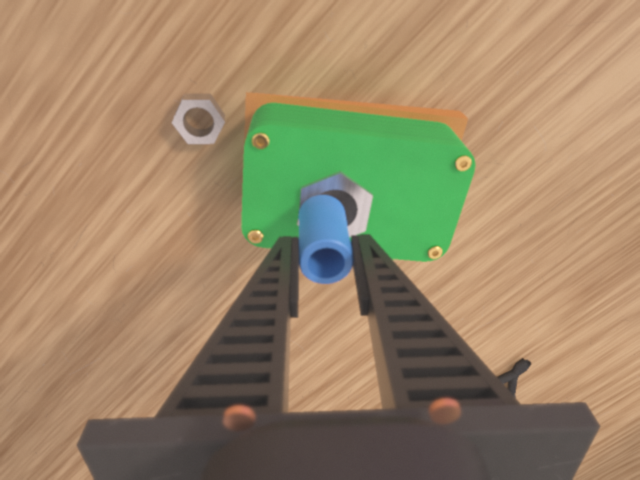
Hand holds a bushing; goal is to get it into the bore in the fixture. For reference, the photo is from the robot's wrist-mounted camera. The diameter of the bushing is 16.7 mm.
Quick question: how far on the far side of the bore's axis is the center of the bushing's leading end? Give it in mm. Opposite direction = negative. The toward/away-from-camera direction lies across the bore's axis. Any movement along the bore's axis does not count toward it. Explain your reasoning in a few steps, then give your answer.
Leading end at (321, 215), bore at (334, 210)
Gap along the axis ≈ 1.6 mm
Pushed straight in, it lands at (321, 213)
Its miss has a component of 1.7 px away from the camera
Scale that way ≈ 2.43 px/mm
Offset = 1.7 / 2.43 = 0.7 mm
Answer: 0.7

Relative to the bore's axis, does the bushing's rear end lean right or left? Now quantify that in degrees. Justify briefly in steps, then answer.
Leading end at (321, 215)
20 mm back along its center line: (324, 245)
If it were straight, that would be at (323, 245)
The difference has a component of 0.7 px right
At about 3.09 px/mm, that's 0.7 / 3.09 = 0.2 mm
Its rear end leans asin(0.2 / 20) = 1° that way, so its leading end points left
Answer: Right, 1°
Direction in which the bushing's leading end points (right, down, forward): [-0.05, -0.55, 0.83]
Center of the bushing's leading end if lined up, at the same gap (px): (334, 212)
